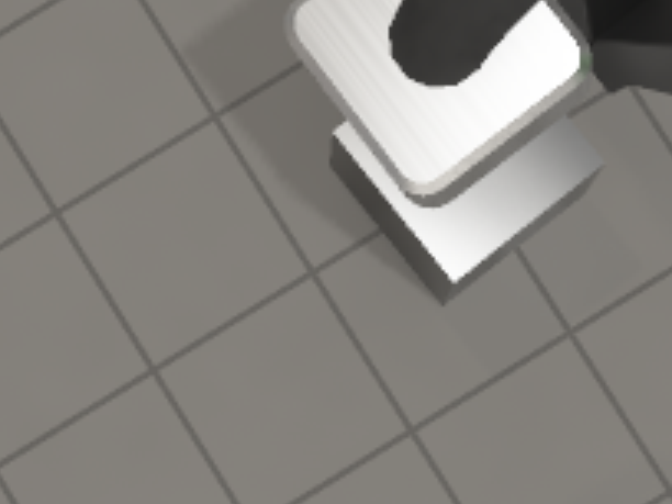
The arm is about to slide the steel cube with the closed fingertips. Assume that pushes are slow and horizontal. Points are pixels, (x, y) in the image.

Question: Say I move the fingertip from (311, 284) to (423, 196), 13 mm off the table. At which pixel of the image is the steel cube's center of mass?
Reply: (462, 164)

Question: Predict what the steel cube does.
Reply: It slides along with almost no turn.
